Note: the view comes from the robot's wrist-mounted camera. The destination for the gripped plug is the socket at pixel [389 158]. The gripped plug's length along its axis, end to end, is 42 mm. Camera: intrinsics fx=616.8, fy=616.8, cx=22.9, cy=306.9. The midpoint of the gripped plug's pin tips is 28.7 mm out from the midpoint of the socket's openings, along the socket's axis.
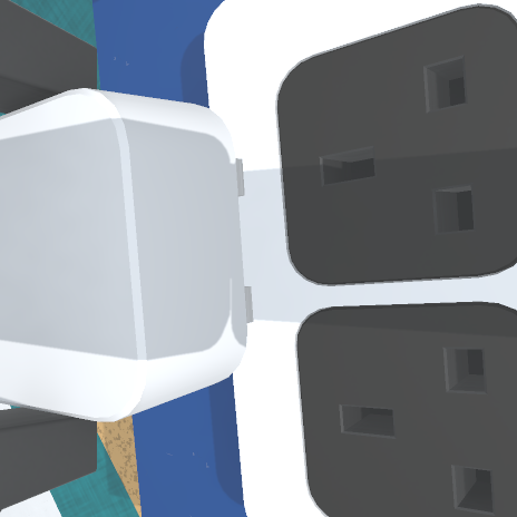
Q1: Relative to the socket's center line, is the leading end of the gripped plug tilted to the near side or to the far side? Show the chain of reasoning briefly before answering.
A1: If it were straight, the gripped plug would be seen about 31° from end-on
It's seen about 34° from end-on
Its rear end leans 34 - 31 = 3° to the far side, so its leading end points to the near side
Answer: Near side
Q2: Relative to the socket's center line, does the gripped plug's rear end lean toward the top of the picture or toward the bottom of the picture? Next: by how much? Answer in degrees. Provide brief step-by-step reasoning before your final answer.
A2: Leading end at (192, 246)
30 mm back along its center line: (82, 258)
If it were straight, that would be at (89, 253)
The difference has a component of 5.2 px toward the bottom of the picture
At about 6.4 px/mm, that's 5.2 / 6.4 = 0.8 mm
Its rear end leans asin(0.8 / 30) = 2° that way, so its leading end points toward the top of the picture
Answer: 2° down
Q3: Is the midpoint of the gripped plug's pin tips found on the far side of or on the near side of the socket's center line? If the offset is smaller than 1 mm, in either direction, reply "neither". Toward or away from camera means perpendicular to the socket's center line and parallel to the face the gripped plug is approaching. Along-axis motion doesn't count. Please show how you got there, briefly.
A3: Leading end at (192, 246), socket at (389, 158)
Gap along the axis ≈ 28.7 mm
Pushed straight in, it lands at (262, 240)
Its miss has a component of 117.7 px to the far side
Scale that way ≈ 5.06 px/mm
Offset = 117.7 / 5.06 = 23.3 mm
Answer: Far side
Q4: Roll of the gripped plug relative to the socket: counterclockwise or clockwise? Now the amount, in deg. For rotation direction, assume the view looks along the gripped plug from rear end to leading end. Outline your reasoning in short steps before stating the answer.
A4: Across its leading end, its midline runs from (187, 170) to (198, 320)
Matched to the socket, that would run from (185, 170) to (200, 320)
So it's rolled about 2° clockwise
Answer: 2° clockwise
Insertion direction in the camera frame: [0.72, -0.11, 0.68]
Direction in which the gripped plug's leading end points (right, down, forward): [0.75, -0.13, 0.64]
